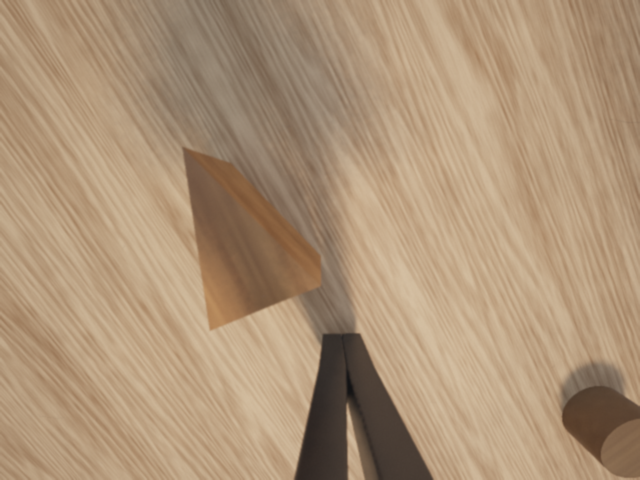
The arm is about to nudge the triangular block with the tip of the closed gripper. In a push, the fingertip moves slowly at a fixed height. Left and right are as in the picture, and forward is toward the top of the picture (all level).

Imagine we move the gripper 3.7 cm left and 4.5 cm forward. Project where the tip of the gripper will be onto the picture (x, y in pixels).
(267, 264)

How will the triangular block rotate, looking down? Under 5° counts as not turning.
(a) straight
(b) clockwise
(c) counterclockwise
b
